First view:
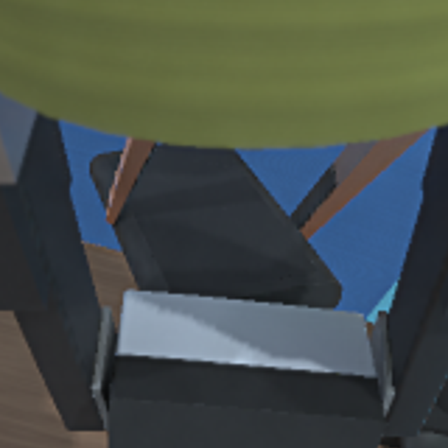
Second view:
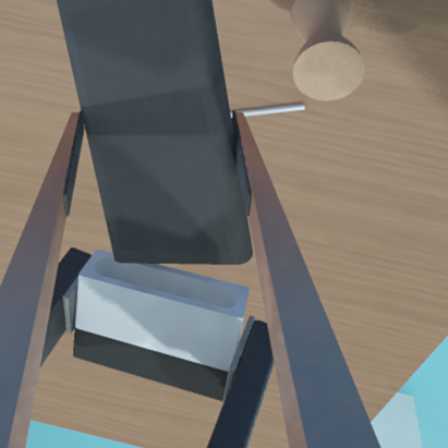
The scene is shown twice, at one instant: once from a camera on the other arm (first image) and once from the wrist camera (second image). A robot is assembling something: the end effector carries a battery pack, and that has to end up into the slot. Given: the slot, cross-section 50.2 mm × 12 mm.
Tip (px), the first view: (254, 313)
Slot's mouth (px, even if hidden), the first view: (241, 330)
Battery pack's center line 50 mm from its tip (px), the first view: (194, 214)
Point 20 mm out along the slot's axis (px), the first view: (239, 280)
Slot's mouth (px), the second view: (164, 281)
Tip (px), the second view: (181, 256)
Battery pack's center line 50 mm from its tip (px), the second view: (153, 113)
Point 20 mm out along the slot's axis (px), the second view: (172, 229)
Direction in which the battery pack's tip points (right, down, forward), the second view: [0.19, 0.96, 0.22]
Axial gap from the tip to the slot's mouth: 1.0 cm
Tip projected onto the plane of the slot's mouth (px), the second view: (177, 280)
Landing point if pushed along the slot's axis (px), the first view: (256, 338)
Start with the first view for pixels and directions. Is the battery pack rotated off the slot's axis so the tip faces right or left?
Right
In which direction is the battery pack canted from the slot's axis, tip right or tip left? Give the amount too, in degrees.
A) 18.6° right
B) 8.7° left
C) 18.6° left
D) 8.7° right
A
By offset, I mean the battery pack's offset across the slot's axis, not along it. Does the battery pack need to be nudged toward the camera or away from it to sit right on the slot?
Toward it
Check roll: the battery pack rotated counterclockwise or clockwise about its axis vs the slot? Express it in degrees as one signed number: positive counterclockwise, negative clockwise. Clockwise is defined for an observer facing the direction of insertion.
-7.1
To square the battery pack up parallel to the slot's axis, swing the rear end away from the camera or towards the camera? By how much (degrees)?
Away, 1.3°
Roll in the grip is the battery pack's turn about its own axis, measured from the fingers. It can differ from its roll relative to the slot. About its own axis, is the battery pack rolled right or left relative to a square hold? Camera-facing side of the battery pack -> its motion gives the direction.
Left
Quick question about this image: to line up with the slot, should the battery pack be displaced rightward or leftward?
It should be displaced leftward.
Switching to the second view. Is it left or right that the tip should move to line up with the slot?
Left
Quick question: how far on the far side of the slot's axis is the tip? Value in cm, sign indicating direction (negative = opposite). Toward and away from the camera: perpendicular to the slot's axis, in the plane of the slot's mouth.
0.1
